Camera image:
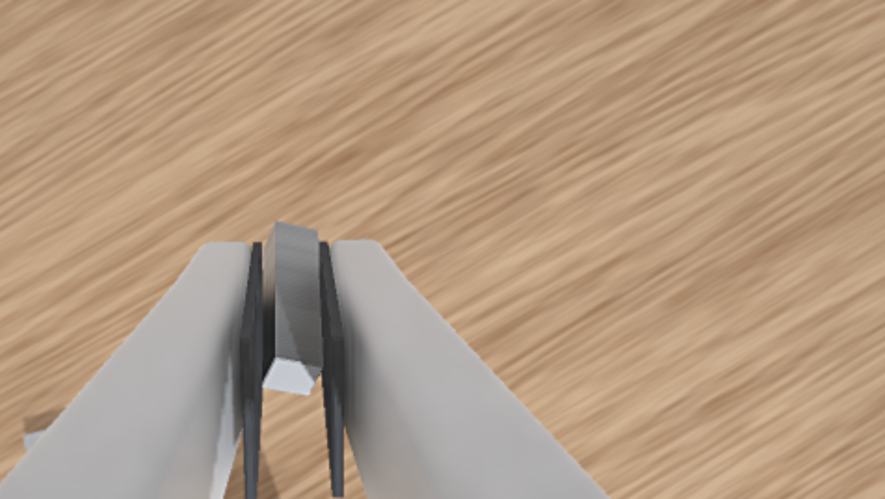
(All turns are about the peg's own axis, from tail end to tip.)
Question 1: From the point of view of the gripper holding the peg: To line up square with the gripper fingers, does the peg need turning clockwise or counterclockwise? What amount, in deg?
19° counterclockwise
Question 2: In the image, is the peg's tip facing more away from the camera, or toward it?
Away
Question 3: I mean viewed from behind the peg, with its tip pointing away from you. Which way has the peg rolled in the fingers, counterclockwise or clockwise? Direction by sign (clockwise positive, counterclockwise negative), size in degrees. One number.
+19
